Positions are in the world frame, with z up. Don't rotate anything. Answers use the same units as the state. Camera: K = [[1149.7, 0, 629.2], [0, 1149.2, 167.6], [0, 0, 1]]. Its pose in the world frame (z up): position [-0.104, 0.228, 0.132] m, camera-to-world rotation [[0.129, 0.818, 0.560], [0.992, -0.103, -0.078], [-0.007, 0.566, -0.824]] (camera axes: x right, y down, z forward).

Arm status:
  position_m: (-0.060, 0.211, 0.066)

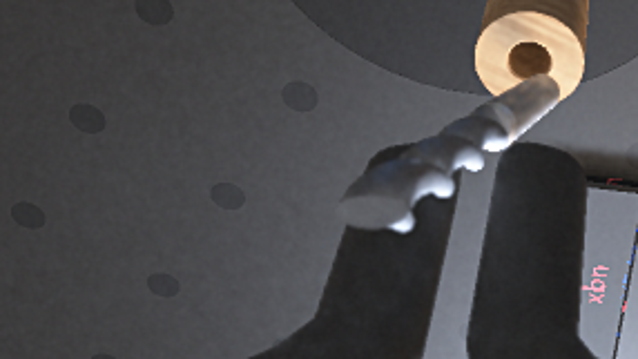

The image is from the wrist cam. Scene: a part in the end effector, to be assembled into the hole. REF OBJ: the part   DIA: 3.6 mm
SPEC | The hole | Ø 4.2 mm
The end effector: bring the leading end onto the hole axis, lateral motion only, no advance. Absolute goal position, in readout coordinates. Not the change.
(-0.061, 0.210, 0.066)
